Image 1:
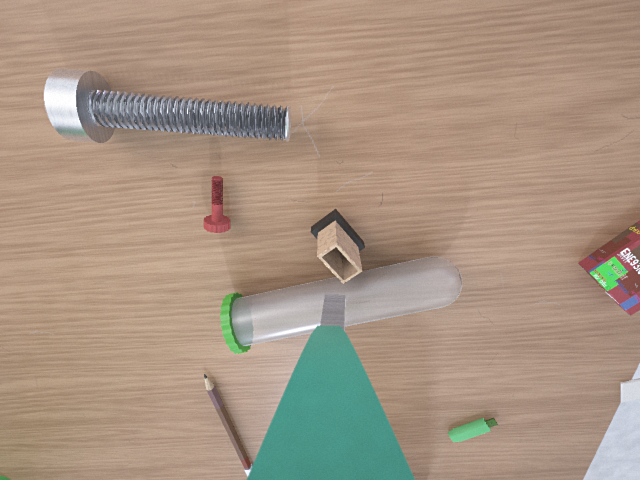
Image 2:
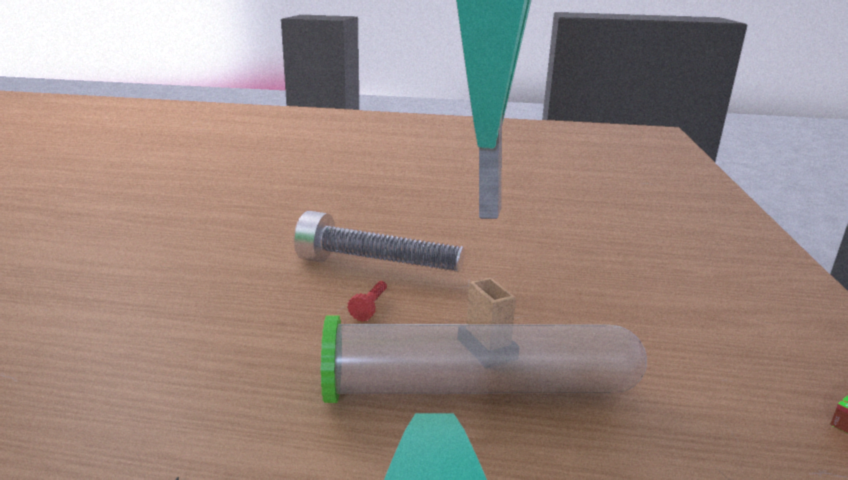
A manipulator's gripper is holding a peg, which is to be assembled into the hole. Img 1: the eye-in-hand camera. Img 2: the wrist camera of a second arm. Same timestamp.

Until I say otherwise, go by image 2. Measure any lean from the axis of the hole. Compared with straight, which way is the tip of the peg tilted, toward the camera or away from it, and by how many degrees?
Toward the camera, 7°

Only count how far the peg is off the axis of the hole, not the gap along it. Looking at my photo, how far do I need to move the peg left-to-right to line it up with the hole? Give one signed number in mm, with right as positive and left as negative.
+3.5 mm

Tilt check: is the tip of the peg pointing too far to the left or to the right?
right

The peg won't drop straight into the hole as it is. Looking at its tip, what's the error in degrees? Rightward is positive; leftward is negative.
+4°
